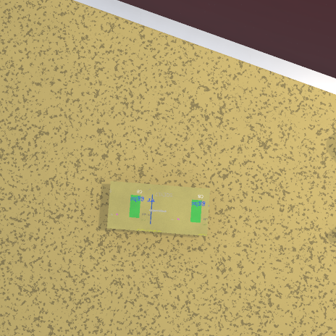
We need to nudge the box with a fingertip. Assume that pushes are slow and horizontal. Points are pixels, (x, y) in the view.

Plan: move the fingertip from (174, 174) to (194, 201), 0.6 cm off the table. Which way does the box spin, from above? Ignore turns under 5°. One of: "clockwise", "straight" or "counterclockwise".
clockwise

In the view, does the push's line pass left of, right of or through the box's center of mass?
Right of it
